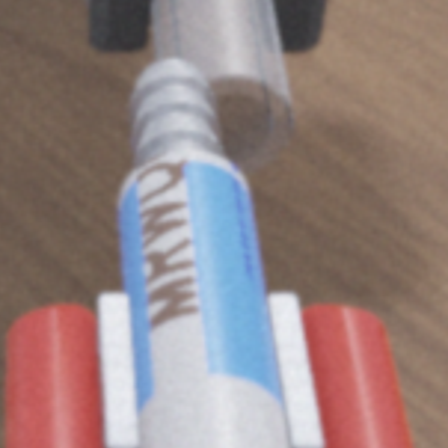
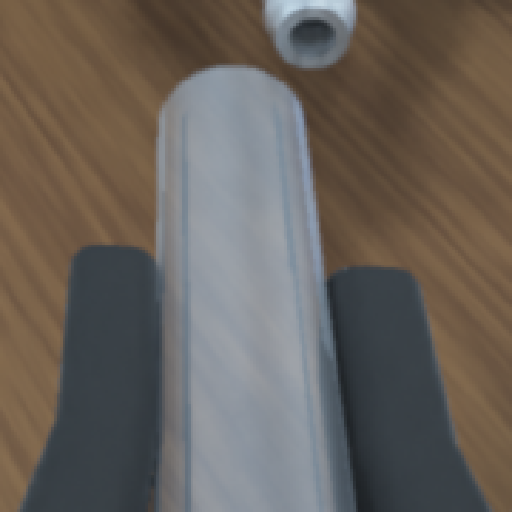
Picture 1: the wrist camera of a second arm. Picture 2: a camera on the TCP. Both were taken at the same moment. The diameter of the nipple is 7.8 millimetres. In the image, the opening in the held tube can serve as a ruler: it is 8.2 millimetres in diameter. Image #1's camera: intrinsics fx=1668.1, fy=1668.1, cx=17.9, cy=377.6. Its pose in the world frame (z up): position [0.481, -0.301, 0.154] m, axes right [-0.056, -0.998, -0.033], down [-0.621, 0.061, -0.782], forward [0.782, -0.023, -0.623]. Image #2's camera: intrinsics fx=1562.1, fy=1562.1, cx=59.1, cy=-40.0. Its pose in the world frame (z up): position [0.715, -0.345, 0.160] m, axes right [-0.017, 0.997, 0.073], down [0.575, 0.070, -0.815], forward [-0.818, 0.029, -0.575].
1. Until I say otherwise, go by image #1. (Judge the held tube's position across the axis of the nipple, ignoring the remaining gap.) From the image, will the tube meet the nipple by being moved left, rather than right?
Yes

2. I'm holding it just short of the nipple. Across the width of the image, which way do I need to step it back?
To the left.

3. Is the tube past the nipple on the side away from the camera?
Yes

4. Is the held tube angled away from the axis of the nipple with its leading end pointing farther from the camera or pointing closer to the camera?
Farther
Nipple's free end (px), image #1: (170, 88)
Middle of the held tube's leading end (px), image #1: (228, 129)
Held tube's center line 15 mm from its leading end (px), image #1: (215, 36)
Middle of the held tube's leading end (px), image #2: (231, 126)
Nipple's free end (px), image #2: (312, 38)
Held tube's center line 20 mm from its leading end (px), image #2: (240, 279)
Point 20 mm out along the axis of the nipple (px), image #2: (332, 186)
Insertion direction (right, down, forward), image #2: [0.07, -0.49, 0.87]
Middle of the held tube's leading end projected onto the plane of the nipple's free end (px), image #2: (230, 101)
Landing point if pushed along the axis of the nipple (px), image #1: (232, 152)

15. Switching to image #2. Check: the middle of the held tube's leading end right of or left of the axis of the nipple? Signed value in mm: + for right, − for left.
-7

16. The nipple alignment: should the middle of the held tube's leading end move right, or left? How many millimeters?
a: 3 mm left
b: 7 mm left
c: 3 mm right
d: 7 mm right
d
